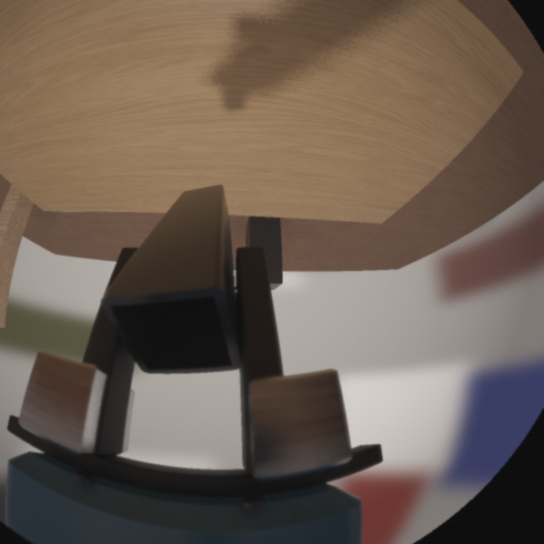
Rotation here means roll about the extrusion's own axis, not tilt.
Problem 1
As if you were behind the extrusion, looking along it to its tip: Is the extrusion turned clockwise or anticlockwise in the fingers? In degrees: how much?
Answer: 10° anticlockwise

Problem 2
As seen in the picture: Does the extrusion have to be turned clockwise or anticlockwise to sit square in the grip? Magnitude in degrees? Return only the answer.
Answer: 10° clockwise

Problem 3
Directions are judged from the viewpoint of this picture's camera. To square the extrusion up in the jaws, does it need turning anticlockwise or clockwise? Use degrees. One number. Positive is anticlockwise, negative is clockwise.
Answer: -10
